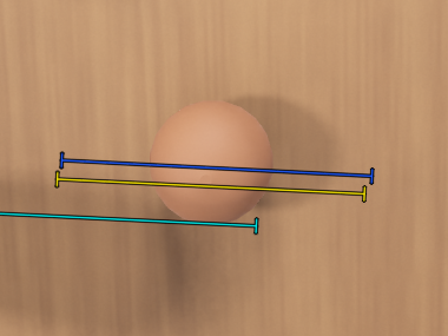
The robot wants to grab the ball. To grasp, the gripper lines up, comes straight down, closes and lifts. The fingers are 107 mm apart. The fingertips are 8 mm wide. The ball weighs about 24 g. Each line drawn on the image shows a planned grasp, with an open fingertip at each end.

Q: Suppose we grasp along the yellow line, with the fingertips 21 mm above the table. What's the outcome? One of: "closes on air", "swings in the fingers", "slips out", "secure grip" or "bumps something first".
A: secure grip
